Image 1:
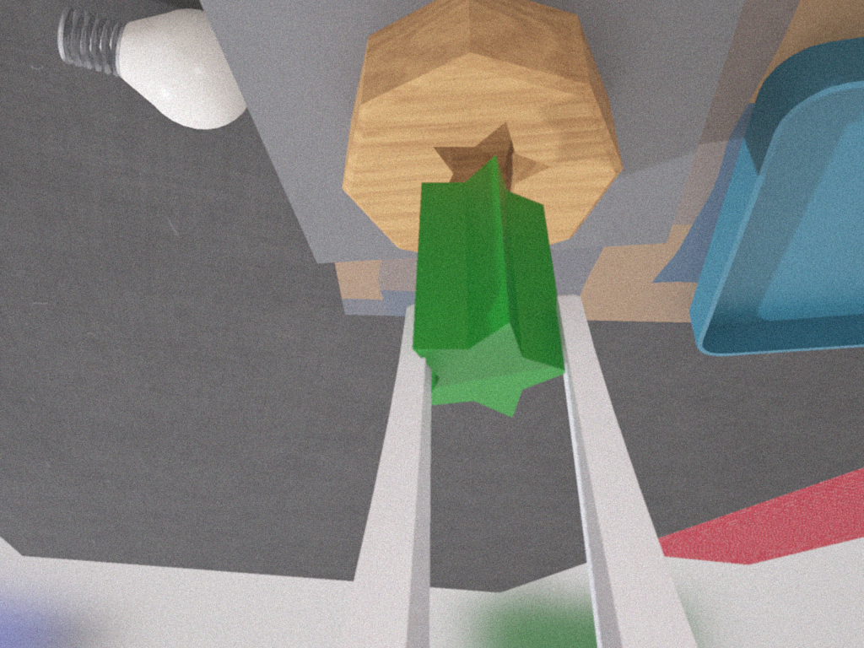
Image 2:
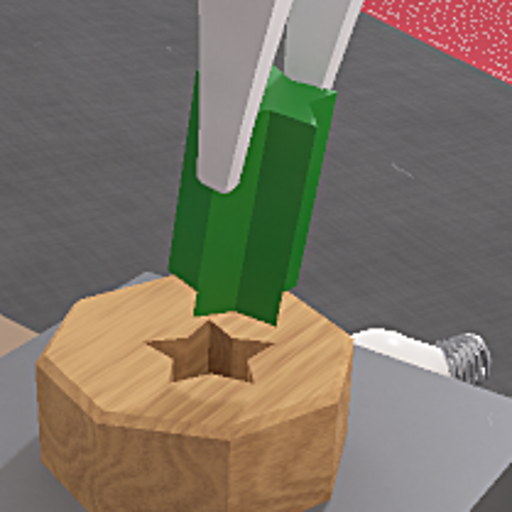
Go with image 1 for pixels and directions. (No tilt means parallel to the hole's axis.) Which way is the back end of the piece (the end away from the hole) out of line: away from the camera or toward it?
Toward it
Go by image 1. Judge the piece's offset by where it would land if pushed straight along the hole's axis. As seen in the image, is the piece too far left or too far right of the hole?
Too far left
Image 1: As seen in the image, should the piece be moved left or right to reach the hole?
Right
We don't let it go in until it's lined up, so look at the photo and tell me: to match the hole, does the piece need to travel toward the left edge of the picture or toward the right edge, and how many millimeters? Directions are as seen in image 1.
Toward the right edge, 2.6 mm
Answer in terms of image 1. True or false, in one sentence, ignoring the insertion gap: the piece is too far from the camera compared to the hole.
False, it is not too far from the camera.
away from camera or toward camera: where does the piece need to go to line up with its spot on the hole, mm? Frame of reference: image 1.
away from camera, 4.0 mm
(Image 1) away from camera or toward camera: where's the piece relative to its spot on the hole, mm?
toward camera, 4.0 mm
